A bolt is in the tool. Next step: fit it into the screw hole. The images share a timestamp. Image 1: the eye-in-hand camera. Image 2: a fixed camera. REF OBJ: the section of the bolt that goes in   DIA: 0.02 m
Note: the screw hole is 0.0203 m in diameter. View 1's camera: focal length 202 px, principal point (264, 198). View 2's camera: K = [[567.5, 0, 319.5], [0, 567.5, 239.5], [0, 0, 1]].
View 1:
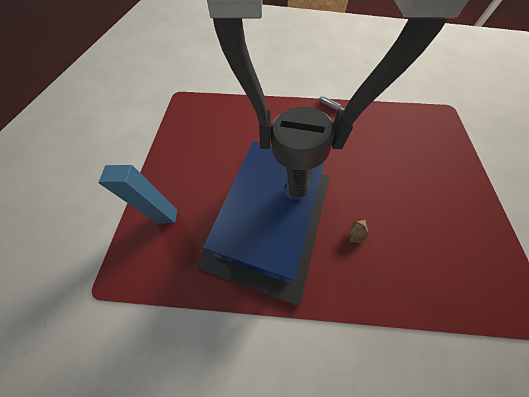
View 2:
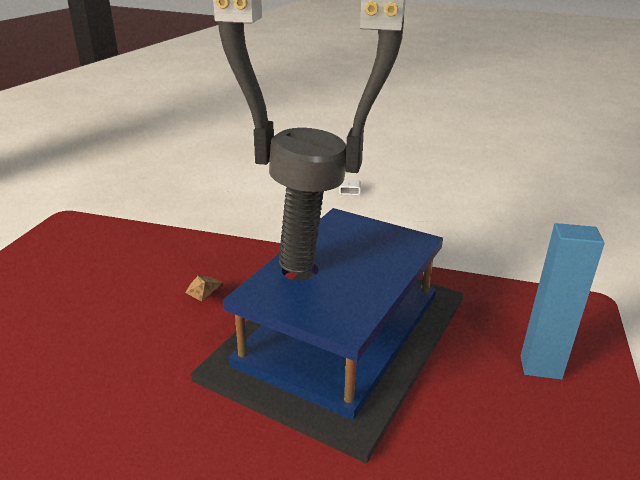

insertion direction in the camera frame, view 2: [-0.01, 0.86, 0.51]
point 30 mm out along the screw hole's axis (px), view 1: (299, 171)
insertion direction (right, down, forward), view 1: [0.00, 0.44, 0.90]
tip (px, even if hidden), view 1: (298, 188)
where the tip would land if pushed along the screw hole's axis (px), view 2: (296, 269)

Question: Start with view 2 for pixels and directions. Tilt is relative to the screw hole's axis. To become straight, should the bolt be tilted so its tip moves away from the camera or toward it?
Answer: It should be tilted so its tip moves toward the camera.

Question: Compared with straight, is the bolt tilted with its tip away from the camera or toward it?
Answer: It's tilted with its tip away from the camera.

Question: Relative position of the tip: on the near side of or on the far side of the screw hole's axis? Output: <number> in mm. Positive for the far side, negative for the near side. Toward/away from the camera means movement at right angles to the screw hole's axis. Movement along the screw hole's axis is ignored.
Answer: 1

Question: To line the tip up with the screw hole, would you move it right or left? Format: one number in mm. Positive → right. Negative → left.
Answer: 2
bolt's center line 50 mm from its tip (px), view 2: (305, 182)

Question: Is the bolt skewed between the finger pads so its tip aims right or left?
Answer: left
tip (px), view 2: (296, 263)
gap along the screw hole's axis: 4 mm
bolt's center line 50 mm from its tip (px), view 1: (300, 151)
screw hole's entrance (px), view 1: (294, 189)
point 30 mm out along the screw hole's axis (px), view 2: (299, 222)
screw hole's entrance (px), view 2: (300, 270)
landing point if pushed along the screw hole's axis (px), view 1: (297, 190)
